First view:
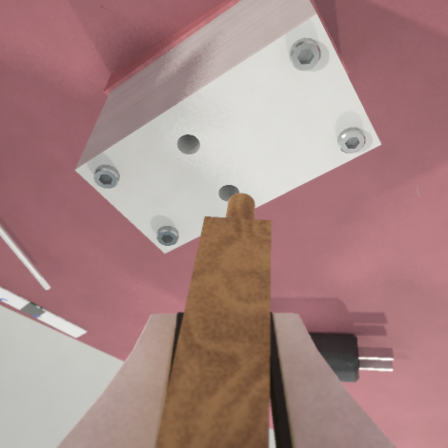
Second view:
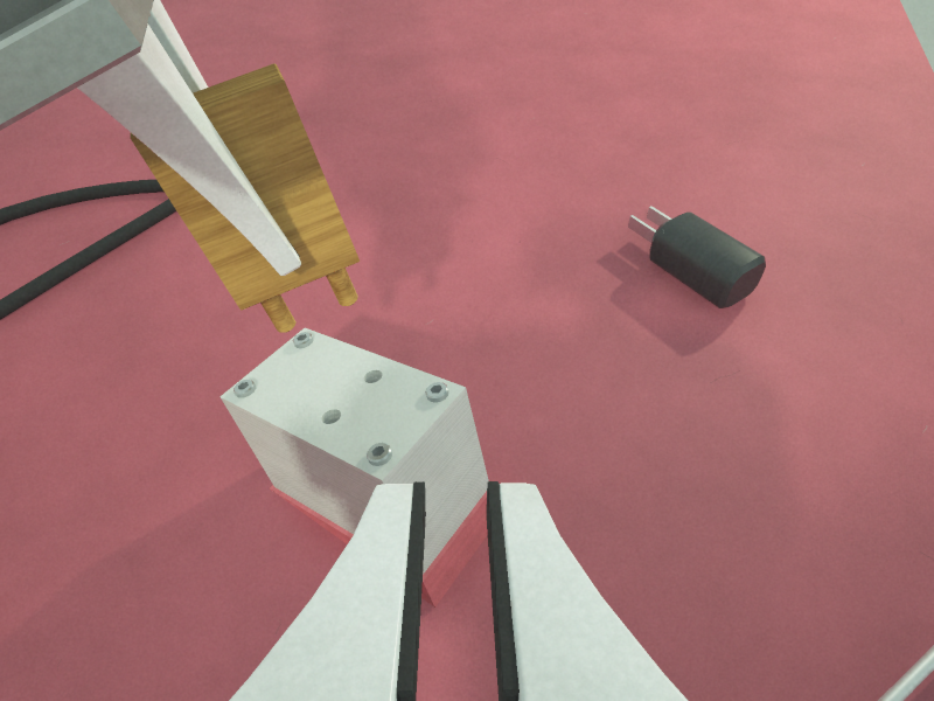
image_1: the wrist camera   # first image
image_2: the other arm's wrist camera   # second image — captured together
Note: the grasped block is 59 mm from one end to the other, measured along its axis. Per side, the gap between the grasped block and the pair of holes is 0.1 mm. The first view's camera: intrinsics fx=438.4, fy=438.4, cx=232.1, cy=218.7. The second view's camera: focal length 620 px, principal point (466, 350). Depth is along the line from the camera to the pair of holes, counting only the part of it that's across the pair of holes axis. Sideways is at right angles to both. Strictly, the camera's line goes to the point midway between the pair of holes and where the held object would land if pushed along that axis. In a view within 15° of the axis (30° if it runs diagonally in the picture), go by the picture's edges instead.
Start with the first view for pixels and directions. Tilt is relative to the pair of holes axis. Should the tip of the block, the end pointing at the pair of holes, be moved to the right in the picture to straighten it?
No
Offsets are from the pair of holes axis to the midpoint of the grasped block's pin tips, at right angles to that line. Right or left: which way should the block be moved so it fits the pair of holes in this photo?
left
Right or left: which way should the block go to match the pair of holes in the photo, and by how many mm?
Left, 6.8 mm
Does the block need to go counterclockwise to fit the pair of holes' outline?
Yes
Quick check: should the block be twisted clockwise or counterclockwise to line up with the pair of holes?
counterclockwise
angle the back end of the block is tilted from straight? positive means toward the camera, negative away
+4°
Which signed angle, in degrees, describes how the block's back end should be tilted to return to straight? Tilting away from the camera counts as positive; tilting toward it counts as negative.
+4°
